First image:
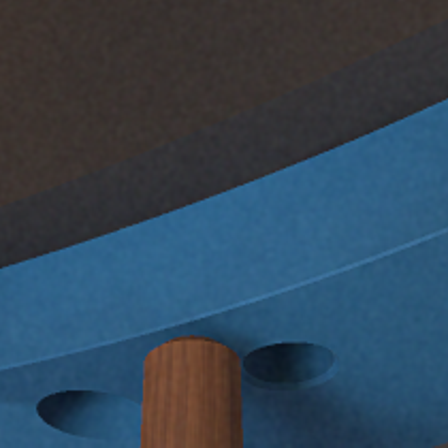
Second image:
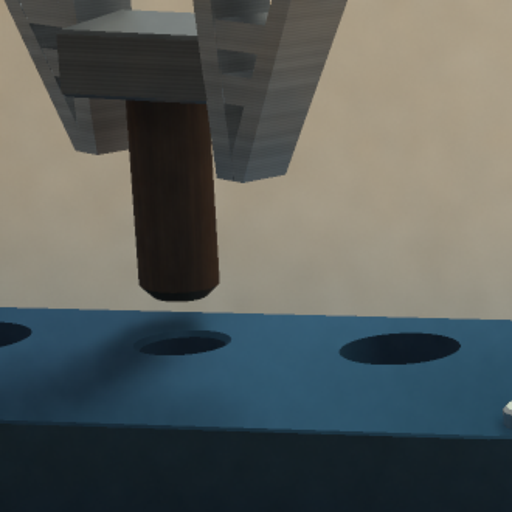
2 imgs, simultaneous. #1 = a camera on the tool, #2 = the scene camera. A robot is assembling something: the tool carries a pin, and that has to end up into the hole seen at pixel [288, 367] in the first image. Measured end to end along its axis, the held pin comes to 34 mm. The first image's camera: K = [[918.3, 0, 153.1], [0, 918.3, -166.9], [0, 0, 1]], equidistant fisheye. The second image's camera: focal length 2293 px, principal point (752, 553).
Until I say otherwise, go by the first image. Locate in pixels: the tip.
(192, 351)
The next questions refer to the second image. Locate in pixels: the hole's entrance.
(182, 342)
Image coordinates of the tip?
(180, 295)
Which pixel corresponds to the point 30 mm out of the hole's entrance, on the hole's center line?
(157, 96)
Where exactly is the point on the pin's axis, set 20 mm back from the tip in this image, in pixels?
(169, 138)
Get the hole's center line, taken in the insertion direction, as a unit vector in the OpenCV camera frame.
[0.01, 0.94, 0.35]
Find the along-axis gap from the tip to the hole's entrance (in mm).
2.7
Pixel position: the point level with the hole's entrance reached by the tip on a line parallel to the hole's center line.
(182, 315)
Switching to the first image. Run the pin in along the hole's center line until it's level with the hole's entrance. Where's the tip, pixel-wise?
(193, 331)
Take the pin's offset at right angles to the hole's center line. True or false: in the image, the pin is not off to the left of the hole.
False
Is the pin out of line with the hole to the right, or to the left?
left
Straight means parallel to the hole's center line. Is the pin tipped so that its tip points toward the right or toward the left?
Its tip points toward the left.
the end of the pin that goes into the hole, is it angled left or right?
left
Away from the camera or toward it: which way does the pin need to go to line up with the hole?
away
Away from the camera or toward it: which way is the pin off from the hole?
toward
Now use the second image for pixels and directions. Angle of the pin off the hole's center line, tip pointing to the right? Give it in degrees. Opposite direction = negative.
-2
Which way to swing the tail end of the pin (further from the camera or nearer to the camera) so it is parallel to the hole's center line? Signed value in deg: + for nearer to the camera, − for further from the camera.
-1
